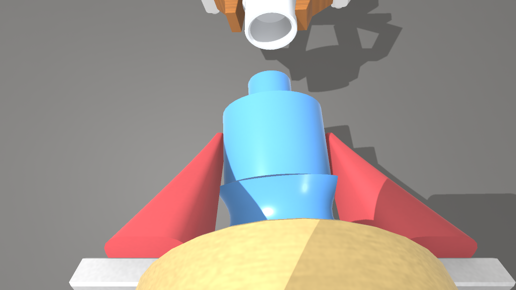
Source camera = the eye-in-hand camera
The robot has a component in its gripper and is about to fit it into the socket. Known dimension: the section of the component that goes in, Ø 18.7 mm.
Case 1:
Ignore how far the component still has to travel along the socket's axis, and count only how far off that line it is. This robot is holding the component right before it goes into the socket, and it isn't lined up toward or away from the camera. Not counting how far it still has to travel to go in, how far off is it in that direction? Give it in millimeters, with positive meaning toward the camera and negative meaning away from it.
-1.2 mm
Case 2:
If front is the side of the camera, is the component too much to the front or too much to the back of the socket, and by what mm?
Too much to the back, 1.2 mm.
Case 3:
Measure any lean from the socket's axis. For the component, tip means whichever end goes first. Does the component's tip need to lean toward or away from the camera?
It needs to lean away from the camera.
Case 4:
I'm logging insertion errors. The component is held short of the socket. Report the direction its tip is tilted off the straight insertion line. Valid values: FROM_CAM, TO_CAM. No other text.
TO_CAM
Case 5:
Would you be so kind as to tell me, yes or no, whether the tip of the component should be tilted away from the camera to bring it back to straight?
Yes
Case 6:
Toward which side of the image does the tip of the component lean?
Left
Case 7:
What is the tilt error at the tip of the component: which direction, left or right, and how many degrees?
Left, 3.0°
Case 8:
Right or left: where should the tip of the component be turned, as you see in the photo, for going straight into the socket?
right
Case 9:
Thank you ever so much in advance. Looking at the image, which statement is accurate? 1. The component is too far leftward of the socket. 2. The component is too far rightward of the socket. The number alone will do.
1
